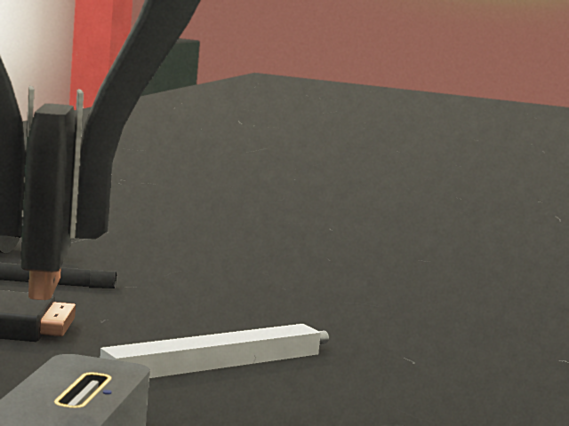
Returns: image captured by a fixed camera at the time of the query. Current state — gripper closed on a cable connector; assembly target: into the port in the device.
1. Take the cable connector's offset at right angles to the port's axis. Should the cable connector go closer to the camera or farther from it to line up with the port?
Closer
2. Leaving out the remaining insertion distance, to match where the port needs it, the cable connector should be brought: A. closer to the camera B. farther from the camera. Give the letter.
A
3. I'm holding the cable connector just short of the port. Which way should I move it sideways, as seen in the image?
Right.
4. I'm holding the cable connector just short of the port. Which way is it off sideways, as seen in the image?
Left.
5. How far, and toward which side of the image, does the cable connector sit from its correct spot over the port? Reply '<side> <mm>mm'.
left 10.3mm
